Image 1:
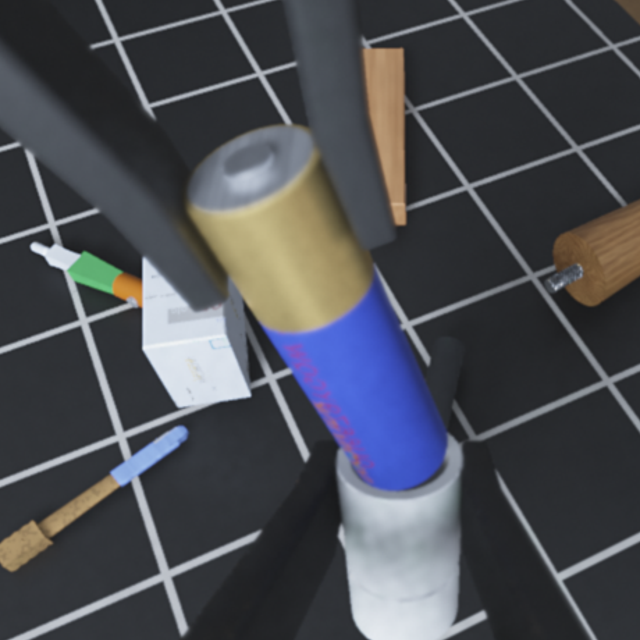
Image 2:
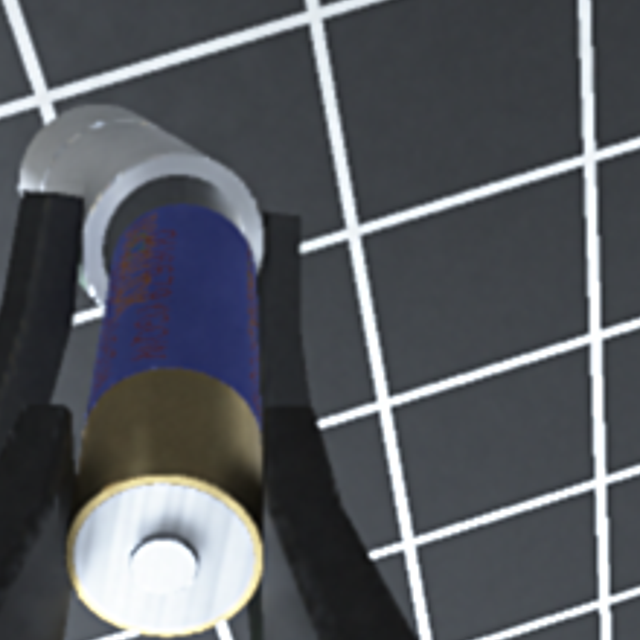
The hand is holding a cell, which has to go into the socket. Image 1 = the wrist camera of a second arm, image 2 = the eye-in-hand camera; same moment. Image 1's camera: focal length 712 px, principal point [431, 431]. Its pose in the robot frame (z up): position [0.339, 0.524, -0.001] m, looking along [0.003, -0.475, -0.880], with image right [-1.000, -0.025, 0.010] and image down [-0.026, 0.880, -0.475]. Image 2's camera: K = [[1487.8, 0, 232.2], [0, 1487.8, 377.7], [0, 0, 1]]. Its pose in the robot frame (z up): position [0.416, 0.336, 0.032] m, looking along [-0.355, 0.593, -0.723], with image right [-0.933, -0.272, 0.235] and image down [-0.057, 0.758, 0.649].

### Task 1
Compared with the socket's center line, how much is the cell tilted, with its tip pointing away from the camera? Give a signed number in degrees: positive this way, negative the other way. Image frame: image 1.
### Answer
13
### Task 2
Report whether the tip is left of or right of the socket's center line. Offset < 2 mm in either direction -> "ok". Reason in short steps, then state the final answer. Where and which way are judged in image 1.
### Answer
Tip at [401, 449], socket at [399, 456]
Gap along the axis ≈ 4.1 mm
Pushed straight in, it lands at [401, 463]
Its miss has a component of 1.9 px right
Scale that way ≈ 4.57 px/mm
Offset = 1.9 / 4.57 = 0.4 mm
So: ok
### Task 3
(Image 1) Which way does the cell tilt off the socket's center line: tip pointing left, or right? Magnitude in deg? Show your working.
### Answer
Tip at [401, 449]
50 mm back along its center line: [307, 275]
If it were straight, that would be at [393, 225]
The difference has a component of 85.1 px left
At about 6.08 px/mm, that's 85.1 / 6.08 = 14.0 mm
Its back end leans asin(14.0 / 50) = 16° that way, so its tip points right
So: Right, 16°
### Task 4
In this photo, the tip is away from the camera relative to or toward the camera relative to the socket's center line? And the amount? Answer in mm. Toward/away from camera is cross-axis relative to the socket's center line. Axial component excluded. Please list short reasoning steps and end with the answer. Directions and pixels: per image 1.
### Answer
Image 1: tip at [401, 449], socket at [399, 456]
Image 2: tip at [183, 269], socket at [174, 248]
Let g be the gap along the axis, d the offset away from image 1's camera, and s the offset to the right in image 1
s ≈ 0.4 mm
In image 1 it looks 1.6 mm out along the axis: 0.75 g + 0.66 d = 1.6
In image 2 it looks 3.0 mm out along the axis: 0.35 g - 0.57 d + 0.75 s = 3.0
Solving: g = 4.1 mm, d = -2.2 mm
So: Toward, 2.2 mm
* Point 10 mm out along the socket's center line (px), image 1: [398, 421]
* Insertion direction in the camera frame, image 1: [0.00, 0.78, 0.63]
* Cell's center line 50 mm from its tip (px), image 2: [171, 455]
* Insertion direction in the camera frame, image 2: [-0.30, -0.31, 0.90]
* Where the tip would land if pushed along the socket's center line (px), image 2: [176, 262]
